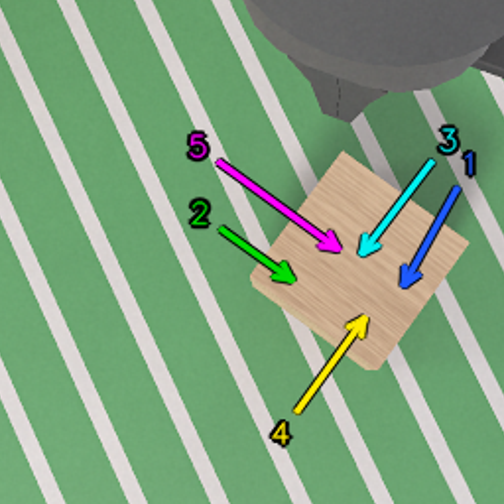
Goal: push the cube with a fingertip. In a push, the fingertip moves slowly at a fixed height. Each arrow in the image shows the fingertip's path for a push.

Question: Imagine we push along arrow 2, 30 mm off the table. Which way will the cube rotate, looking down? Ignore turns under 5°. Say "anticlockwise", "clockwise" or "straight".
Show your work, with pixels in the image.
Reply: The push goes from (221, 229) to (291, 279).
In the image, it goes mostly right.
The center of mass is at (354, 266).
The push's line passes below the center of mass.
Pushing right, below the center of mass, turns it counterclockwise.
Answer: anticlockwise
